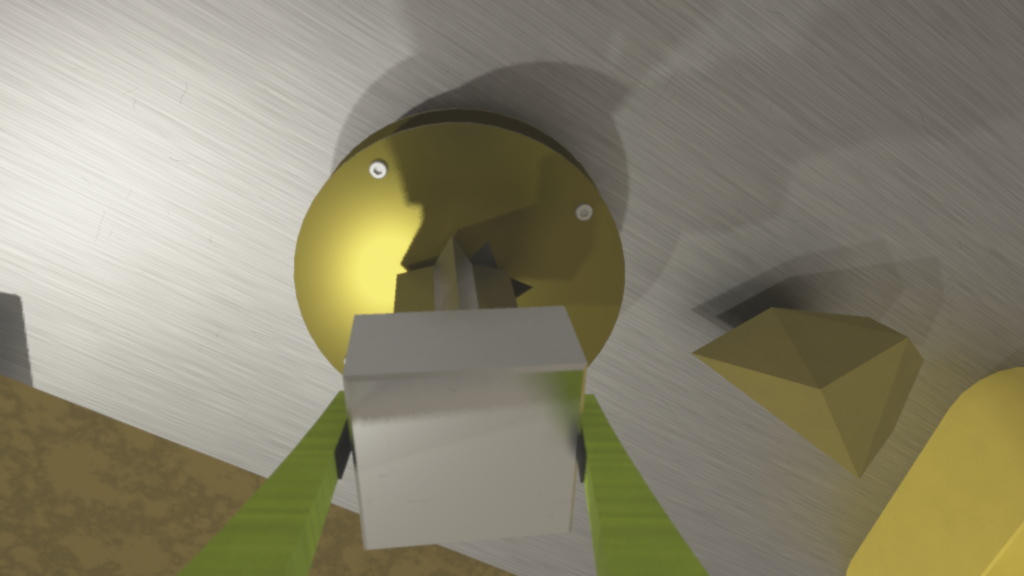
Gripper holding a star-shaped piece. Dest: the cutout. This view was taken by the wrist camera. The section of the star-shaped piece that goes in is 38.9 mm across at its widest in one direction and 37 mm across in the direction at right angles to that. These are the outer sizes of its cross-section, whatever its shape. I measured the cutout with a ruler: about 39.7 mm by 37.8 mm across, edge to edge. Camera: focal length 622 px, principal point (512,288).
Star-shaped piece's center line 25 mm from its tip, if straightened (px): (450,321)
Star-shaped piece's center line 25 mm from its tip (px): (456,322)

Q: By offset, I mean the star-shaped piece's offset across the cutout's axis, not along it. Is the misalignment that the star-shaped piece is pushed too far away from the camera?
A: No

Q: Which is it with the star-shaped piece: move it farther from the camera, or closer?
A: Move it farther from the camera, 2.8 mm.

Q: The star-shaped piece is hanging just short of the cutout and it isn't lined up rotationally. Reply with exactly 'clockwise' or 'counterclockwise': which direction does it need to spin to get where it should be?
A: clockwise

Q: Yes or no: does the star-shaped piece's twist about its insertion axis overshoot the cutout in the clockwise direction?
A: No

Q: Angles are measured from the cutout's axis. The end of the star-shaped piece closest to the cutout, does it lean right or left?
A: It leans left.

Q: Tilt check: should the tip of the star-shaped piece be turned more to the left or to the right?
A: right
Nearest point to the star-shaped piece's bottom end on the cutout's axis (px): (476,294)

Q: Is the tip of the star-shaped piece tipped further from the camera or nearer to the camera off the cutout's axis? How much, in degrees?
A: Nearer, 1 degree
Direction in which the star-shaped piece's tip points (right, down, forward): [-0.12, -0.46, 0.88]
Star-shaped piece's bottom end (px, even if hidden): (453,286)
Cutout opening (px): (476,292)
